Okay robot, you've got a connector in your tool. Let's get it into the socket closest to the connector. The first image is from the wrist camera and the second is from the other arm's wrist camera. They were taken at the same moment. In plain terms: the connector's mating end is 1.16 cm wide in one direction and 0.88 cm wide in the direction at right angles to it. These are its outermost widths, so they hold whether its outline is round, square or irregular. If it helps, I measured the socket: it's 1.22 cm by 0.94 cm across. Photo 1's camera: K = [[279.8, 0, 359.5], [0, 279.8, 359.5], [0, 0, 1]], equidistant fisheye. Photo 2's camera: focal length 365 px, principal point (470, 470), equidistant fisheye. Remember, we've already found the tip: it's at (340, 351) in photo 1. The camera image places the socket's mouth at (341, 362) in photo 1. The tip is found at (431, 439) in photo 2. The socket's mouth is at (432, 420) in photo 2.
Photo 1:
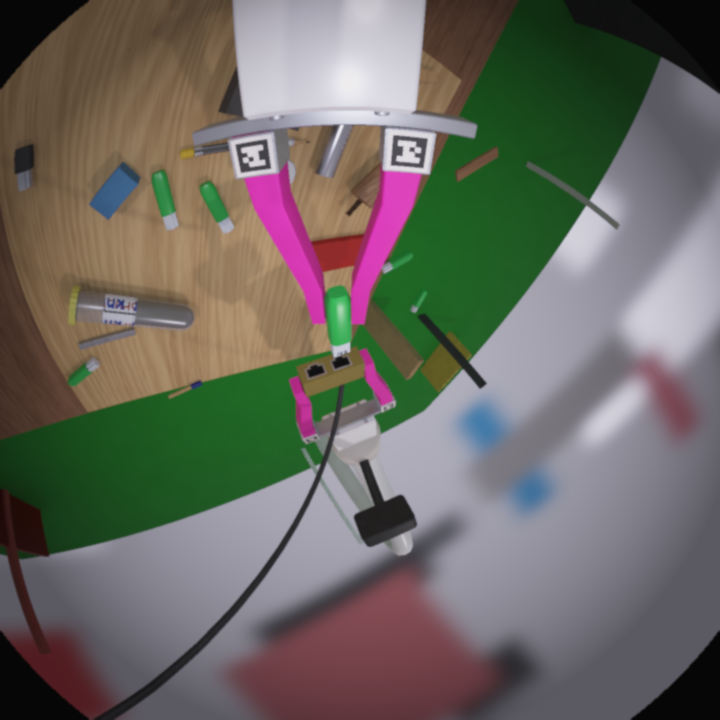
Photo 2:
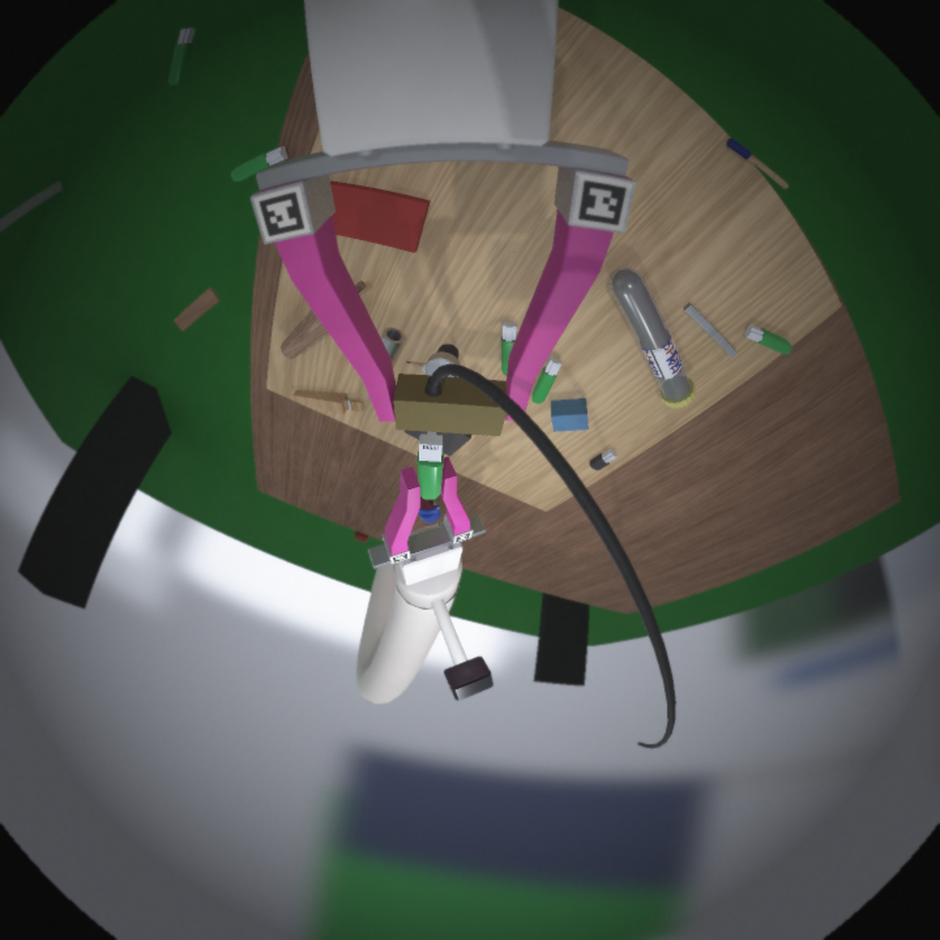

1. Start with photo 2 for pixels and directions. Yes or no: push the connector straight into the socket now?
Yes. It's lined up and straight, so push it straight in.
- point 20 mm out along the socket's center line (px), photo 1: (340, 346)
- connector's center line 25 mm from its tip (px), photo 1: (339, 328)
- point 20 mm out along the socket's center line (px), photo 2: (431, 445)
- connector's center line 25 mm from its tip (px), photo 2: (430, 466)
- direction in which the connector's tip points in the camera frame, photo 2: [0.11, -0.54, -0.84]
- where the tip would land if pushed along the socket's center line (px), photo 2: (431, 420)
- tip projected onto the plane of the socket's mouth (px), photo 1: (341, 362)
